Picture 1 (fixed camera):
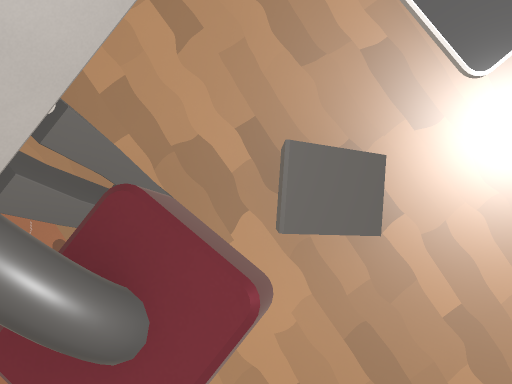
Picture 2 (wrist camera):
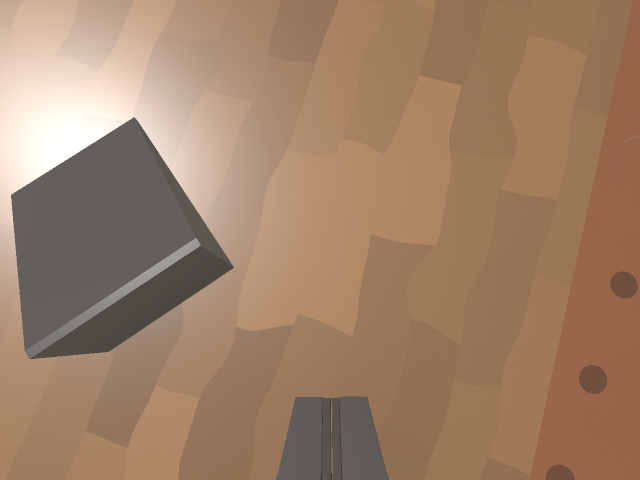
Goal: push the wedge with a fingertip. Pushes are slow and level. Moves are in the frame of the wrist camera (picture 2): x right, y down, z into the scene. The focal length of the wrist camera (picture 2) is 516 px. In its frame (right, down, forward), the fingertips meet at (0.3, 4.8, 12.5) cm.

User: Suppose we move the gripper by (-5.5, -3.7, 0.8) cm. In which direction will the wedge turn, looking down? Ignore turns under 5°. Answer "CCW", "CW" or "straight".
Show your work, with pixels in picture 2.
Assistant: The push goes from (331, 437) to (119, 280).
In picture 2, it goes mostly left.
The center of mass is at (118, 246).
The push's line passes below the center of mass.
Pushing left, below the center of mass, turns it clockwise.
Answer: CW

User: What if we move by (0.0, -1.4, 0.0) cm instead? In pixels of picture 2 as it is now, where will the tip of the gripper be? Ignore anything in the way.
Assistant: (331, 381)

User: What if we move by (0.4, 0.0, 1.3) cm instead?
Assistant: (346, 418)

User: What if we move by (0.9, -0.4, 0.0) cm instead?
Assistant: (367, 420)
